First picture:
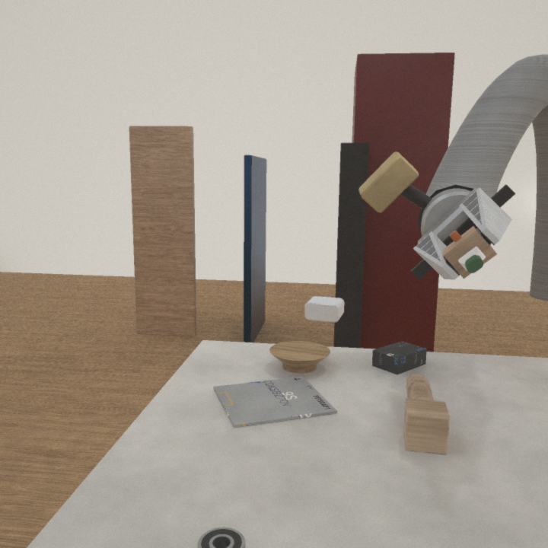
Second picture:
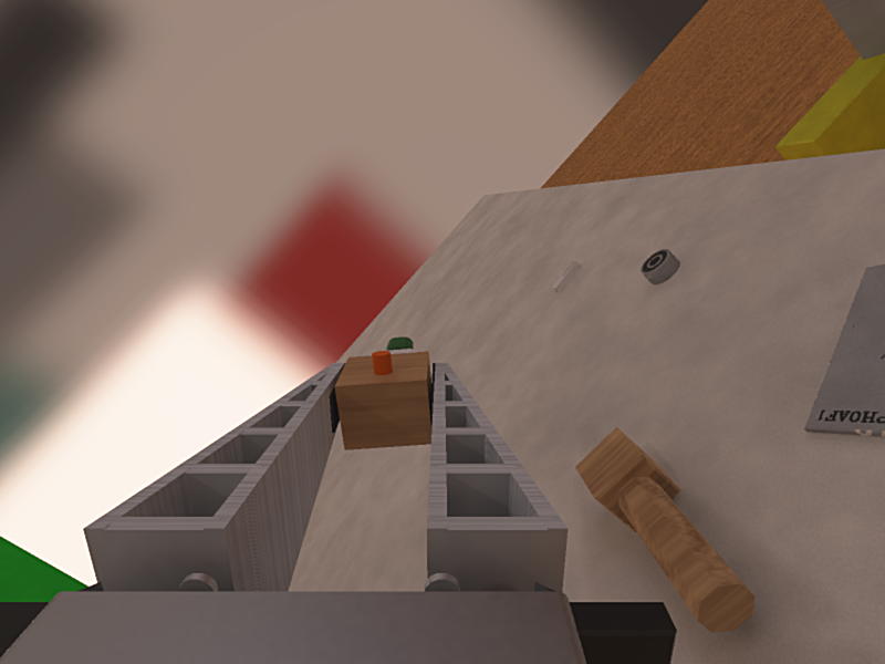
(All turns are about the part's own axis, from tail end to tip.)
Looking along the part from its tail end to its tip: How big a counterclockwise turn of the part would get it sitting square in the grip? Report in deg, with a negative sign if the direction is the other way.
-5
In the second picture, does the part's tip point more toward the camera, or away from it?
away
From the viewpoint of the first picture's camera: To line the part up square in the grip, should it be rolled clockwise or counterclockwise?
counterclockwise
